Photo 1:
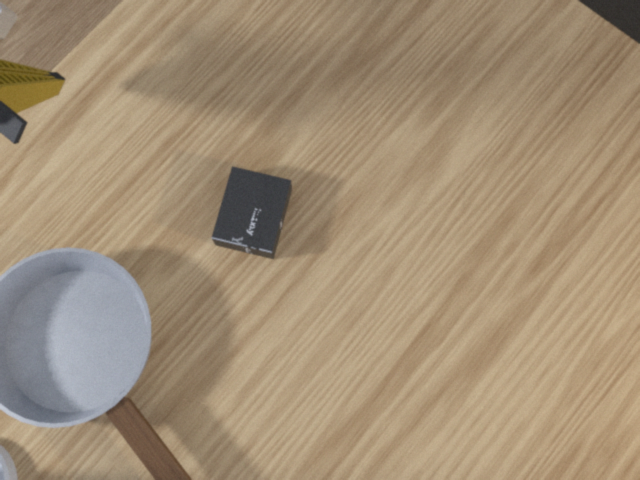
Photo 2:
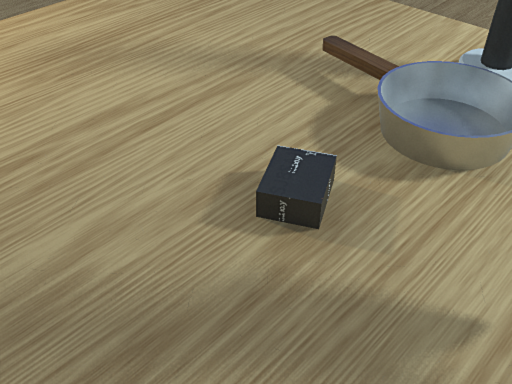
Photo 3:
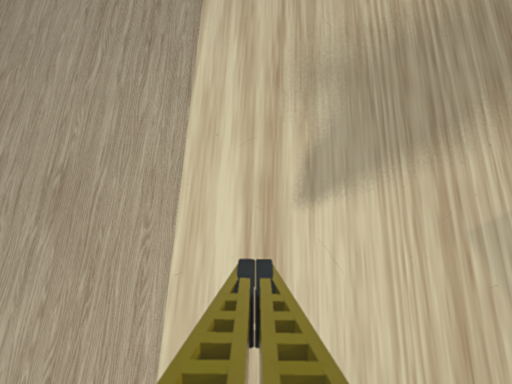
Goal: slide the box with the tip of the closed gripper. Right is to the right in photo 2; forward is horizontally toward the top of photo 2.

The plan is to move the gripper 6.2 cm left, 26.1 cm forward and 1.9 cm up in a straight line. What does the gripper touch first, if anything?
Nothing
